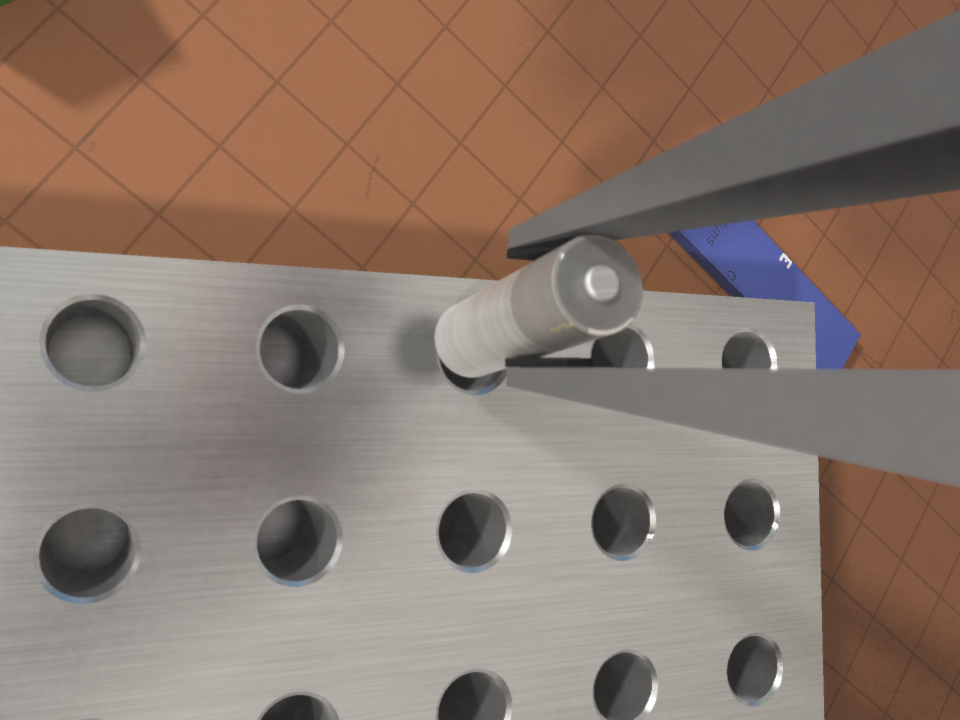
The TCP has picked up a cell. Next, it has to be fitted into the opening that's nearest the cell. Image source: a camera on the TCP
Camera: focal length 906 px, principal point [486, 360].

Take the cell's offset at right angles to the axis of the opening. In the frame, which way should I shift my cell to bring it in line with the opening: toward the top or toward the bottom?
bottom

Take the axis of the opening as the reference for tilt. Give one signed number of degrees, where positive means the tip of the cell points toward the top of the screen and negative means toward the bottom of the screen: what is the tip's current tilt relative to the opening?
-5

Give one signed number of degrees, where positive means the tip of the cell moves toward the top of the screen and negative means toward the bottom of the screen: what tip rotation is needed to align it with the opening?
5

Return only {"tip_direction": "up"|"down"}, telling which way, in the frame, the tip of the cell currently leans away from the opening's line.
{"tip_direction": "down"}

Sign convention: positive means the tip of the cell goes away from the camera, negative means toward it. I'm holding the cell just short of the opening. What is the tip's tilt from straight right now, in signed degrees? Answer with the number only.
2

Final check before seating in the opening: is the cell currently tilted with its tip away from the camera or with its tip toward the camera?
It is tilted with its tip 2° away from the camera.

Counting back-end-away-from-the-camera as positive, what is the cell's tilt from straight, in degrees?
-2 degrees

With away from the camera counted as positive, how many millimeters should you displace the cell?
5.7 mm

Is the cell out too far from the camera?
No
